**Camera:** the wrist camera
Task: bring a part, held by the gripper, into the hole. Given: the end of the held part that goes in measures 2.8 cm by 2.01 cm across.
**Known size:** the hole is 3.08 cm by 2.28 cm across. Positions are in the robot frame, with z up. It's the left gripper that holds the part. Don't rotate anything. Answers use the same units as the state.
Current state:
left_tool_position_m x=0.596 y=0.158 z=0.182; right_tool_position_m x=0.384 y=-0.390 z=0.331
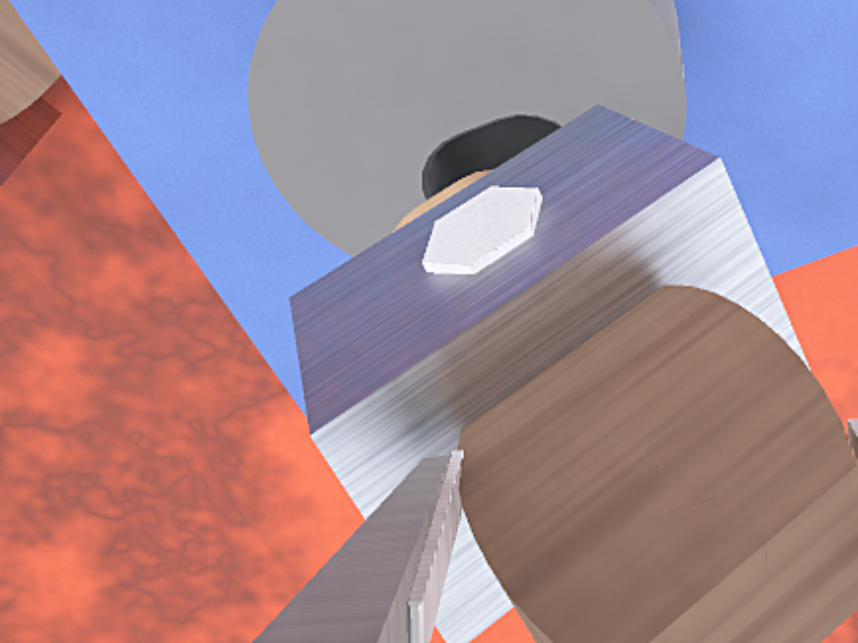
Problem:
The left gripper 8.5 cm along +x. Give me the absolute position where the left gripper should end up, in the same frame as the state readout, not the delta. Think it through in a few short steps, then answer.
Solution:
Now at x=0.596 y=0.158 z=0.182
Move by x=0.085 y=0.000 z=0.000
x: 0.596 + 0.085 = 0.681
y: 0.158 + 0.000 = 0.158
z: 0.182 + 0.000 = 0.182
Answer: x=0.681 y=0.158 z=0.182
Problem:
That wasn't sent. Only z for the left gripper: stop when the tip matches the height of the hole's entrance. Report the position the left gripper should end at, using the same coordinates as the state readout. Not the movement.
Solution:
x=0.596 y=0.158 z=0.152
